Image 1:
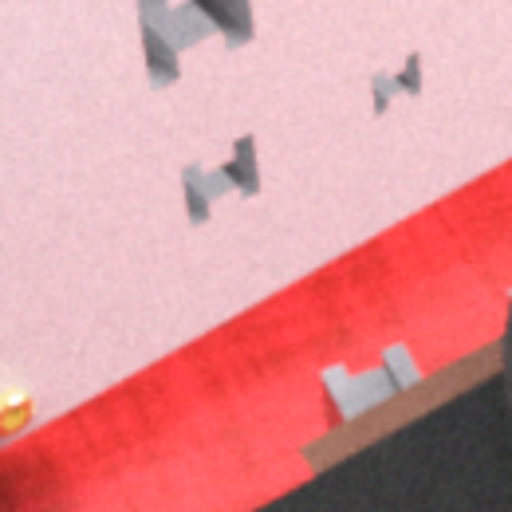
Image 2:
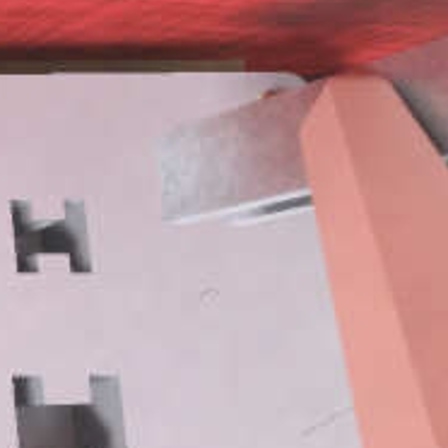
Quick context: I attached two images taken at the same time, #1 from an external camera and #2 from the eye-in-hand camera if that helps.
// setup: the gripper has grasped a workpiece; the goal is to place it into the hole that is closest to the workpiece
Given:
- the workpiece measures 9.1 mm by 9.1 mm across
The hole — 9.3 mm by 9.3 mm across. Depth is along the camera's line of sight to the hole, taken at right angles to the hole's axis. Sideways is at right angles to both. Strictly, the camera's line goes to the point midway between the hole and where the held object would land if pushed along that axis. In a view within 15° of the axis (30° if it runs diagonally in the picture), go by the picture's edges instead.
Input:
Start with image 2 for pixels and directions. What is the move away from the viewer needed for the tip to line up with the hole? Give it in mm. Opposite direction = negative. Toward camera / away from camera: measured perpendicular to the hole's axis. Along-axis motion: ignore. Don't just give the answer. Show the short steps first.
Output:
Image 2: tip at (198, 180), hole at (50, 236)
Image 1: tip at (364, 385), hole at (221, 180)
Let g be the gap along the axis, d the offset away from image 2's camera, and s the offset downward in image 2
s ≈ 0.3 mm
In image 2 it looks 15.7 mm out along the axis: 0.35 g + 0.94 d = 15.7
In image 1 it looks 25.0 mm out along the axis: 0.79 g - 0.04 d - 0.62 s = 25.0
Solving: g = 32.1 mm, d = 4.7 mm
Answer: -4.7
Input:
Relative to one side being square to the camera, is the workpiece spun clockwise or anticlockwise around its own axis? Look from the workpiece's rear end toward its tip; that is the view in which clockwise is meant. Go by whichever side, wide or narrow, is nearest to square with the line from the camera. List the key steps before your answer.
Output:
Across its tip, its midline runs from (192, 137) to (204, 224)
Square to the camera, that would run from (182, 138) to (214, 223)
So it's rolled about 15° clockwise
Answer: Clockwise
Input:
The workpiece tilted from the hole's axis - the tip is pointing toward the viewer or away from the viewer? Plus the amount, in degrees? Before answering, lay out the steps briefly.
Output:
Tip at (198, 180)
30 mm back along its center line: (437, 114)
If it were straight, that would be at (357, 117)
The difference has a component of 77.4 px away from the viewer
At about 11.6 px/mm, that's 77.4 / 11.6 = 6.7 mm
Its rear end leans asin(6.7 / 30) = 13° that way, so its tip points toward the viewer
Answer: 13 degrees toward
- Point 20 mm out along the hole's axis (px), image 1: (329, 287)
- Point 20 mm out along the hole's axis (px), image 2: (110, 212)
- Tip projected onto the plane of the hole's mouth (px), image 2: (86, 225)
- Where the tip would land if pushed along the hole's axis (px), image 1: (187, 209)
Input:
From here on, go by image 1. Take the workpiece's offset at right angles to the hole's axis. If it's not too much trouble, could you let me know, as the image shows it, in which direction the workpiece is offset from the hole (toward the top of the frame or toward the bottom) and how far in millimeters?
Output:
Toward the bottom of the frame, 4.7 mm
